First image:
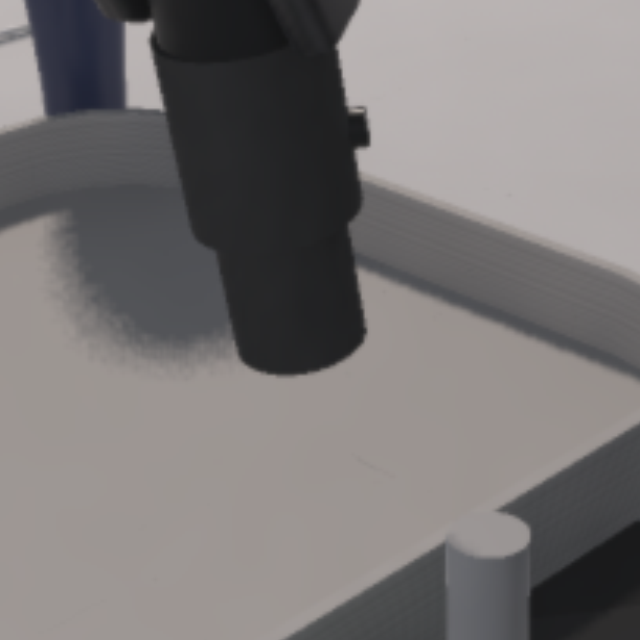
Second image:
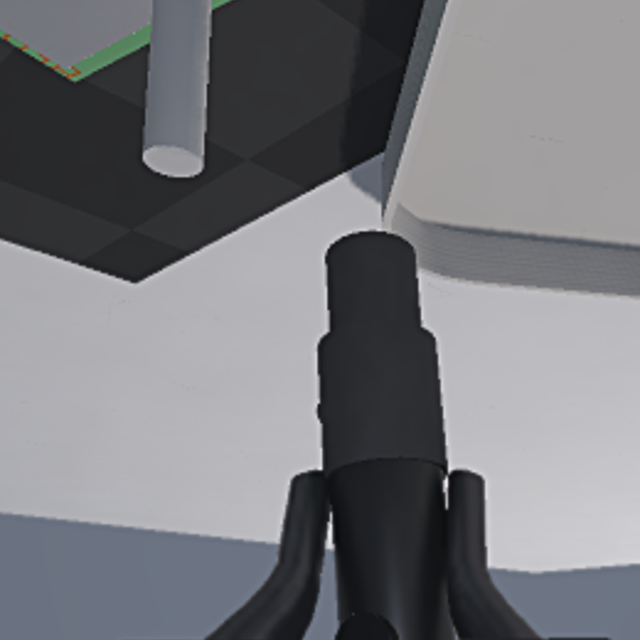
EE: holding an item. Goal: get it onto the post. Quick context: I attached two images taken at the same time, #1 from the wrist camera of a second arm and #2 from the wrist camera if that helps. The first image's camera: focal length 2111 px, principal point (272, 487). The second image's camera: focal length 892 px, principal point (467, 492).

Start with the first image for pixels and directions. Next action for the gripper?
Tilt the item's rear end 7.3 deg right and 2.7 deg away from the camera, pivoting on its leading end. Shift the item 19.1 mm right and 23.4 mm towards the camera. Then push it straight on.
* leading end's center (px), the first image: (302, 341)
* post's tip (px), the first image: (488, 534)
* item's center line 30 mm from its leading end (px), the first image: (252, 89)
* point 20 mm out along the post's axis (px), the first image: (490, 361)
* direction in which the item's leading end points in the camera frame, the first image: [0.17, 0.81, 0.56]
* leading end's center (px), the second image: (370, 255)
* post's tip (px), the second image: (173, 162)
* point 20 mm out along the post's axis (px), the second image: (165, 288)
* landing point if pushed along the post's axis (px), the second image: (371, 197)
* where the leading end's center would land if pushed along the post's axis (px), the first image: (305, 421)

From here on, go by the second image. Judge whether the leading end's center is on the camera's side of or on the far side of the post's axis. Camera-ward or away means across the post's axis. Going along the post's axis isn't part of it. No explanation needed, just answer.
far side

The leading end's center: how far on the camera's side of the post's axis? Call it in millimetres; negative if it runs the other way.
-3.9
